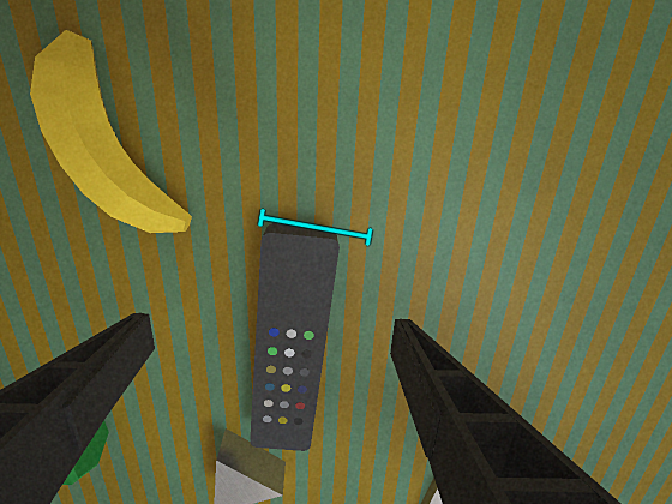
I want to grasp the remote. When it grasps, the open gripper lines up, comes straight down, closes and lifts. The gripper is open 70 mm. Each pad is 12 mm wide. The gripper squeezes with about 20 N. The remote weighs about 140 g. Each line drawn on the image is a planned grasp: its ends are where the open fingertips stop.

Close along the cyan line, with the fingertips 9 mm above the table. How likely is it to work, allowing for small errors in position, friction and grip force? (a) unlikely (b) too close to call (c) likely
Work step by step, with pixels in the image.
Open fingertips: (261, 217) and (369, 236)
Way in: clear.
The fingers overlap it by 10 mm from their tips.
They only catch its edge, so the first finger pushes it aside.
Answer: a
